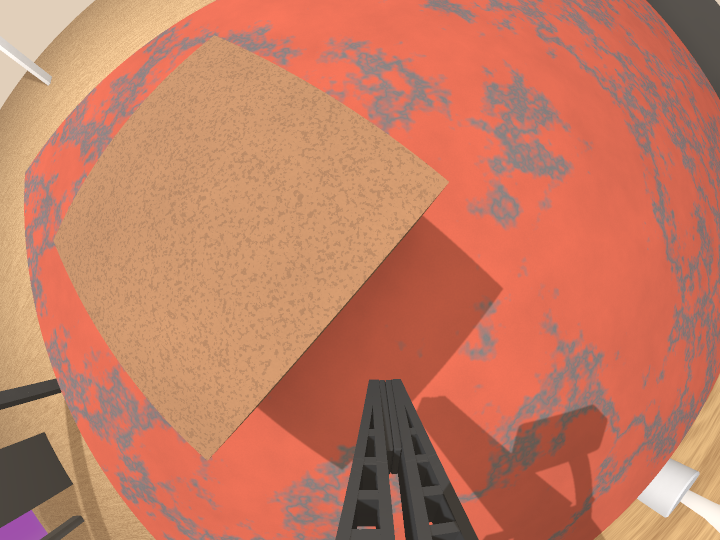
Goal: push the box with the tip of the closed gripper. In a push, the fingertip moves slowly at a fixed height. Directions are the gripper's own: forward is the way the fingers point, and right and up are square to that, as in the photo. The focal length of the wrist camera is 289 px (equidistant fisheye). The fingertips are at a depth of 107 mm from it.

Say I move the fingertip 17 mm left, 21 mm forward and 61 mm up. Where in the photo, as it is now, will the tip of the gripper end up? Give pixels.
(342, 230)

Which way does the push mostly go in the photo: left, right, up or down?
up

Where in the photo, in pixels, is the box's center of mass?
(217, 226)

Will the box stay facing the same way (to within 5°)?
No.

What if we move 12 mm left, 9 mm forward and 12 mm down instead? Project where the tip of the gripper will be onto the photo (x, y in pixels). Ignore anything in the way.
(355, 401)

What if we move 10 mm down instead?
(383, 410)

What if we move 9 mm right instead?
(405, 391)
